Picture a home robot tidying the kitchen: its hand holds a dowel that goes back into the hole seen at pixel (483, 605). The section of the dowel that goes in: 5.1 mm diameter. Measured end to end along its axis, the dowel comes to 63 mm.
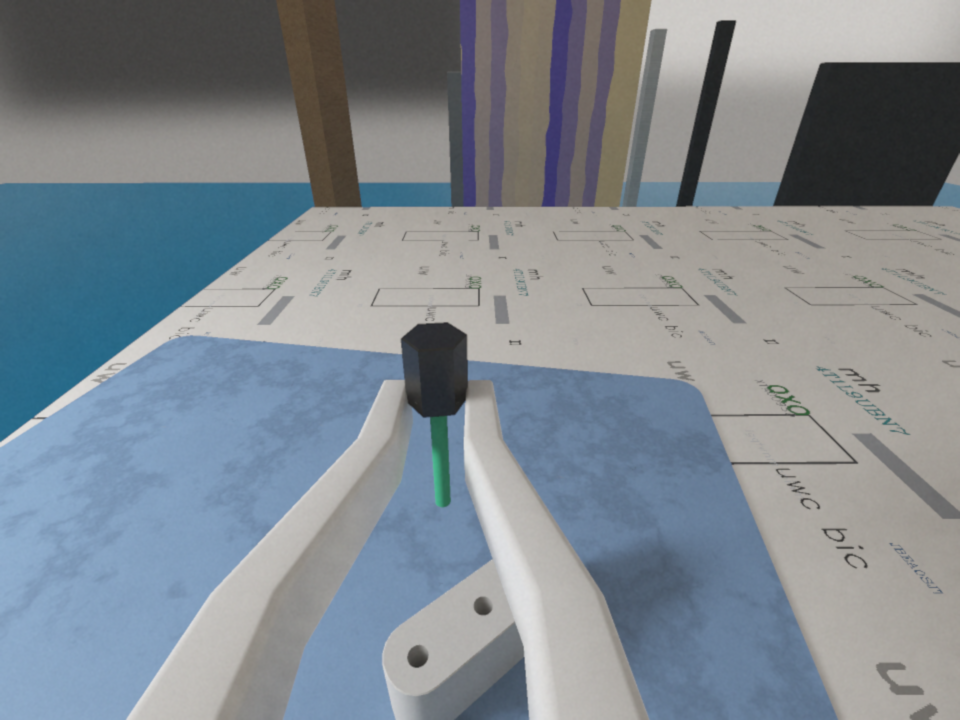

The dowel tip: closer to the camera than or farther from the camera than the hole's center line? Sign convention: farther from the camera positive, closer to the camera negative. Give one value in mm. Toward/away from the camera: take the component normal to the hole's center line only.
14
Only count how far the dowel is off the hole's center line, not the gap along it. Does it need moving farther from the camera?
No.
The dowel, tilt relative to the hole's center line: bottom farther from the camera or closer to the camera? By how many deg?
0 deg
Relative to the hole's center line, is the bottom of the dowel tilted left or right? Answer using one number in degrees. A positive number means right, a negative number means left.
0
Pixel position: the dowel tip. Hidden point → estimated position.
[443, 501]
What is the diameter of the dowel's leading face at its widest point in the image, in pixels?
15 px
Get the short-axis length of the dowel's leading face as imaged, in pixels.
12 px
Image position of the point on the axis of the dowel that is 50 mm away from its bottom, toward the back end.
[436, 376]
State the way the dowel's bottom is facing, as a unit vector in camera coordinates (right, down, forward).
[0.00, 0.86, 0.52]
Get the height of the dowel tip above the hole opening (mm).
39 mm
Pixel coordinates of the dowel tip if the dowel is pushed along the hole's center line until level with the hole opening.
[447, 571]
